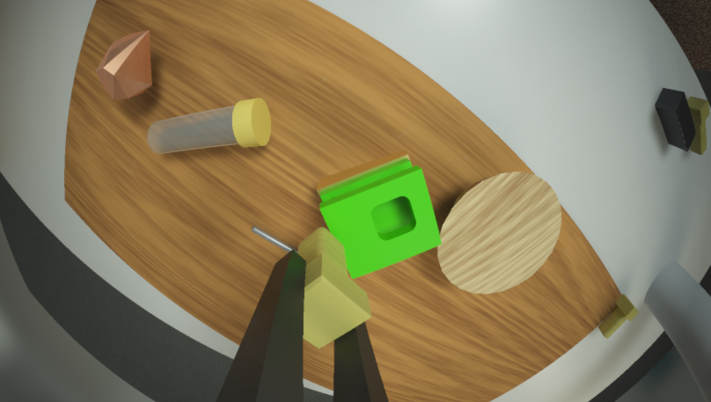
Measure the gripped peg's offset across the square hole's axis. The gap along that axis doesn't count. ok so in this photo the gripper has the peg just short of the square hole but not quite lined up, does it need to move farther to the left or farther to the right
farther to the right

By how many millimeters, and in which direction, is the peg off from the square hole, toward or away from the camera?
3.6 mm away from the camera

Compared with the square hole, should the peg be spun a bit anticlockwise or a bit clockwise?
clockwise

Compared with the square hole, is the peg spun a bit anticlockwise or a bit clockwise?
anticlockwise

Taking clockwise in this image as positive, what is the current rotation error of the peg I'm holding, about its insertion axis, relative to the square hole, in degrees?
-20°
